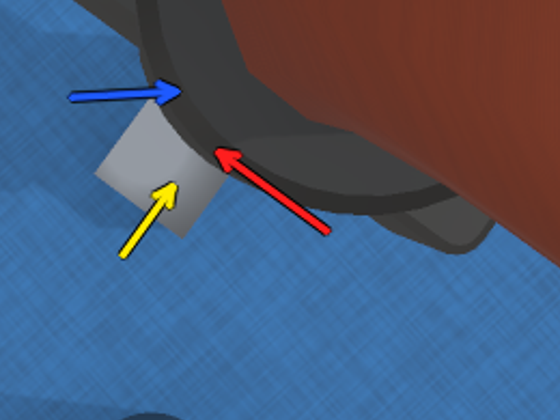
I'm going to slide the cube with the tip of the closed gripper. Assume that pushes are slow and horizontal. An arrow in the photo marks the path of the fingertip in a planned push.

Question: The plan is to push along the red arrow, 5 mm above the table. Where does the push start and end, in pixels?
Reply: From [326, 231] to [219, 152]

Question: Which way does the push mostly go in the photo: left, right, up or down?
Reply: left

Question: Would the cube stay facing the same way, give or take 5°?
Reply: No
